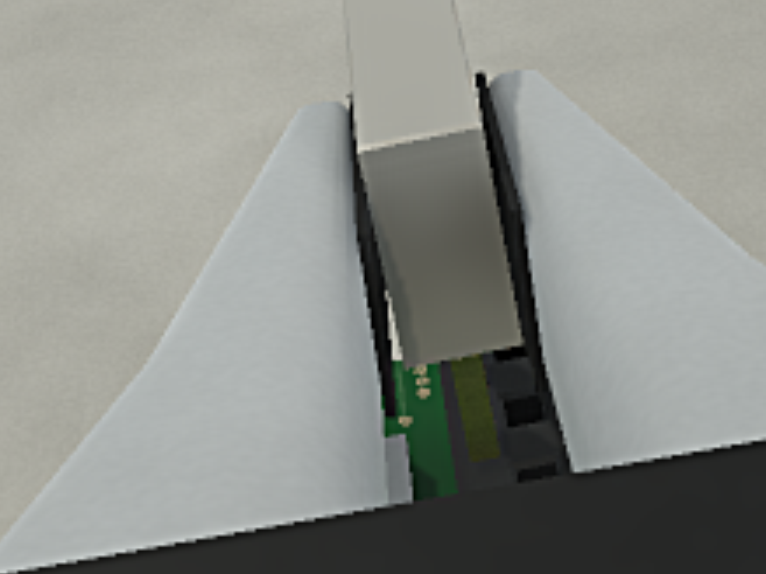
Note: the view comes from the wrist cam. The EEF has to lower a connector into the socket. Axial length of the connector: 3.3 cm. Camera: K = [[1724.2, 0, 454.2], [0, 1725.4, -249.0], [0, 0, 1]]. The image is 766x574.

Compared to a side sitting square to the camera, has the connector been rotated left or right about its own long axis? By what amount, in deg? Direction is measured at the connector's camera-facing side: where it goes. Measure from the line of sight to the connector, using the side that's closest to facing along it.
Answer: left, 1°
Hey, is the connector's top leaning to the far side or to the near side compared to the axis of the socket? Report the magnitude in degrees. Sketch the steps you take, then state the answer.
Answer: Leading end at (472, 379)
30 mm back along its center line: (411, 76)
If it were straight, that would be at (412, 77)
The difference has a component of 1.0 px to the far side
At about 6.95 px/mm, that's 1.0 / 6.95 = 0.1 mm
Its top leans asin(0.1 / 30) = 0° that way
So: 0°
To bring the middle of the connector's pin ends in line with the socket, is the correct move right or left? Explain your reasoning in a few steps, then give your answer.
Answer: Leading end at (472, 379), socket at (523, 406)
Gap along the axis ≈ 4.0 mm
Pushed straight in, it lands at (479, 415)
Its miss has a component of 45.2 px left
Scale that way ≈ 11.78 px/mm
Offset = 45.2 / 11.78 = 3.8 mm
So: right
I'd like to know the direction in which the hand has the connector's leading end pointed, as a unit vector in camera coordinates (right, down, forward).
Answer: [0.16, 0.92, 0.37]
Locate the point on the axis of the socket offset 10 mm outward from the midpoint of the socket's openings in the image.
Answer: (506, 313)
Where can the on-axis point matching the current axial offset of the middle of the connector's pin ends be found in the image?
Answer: (516, 370)
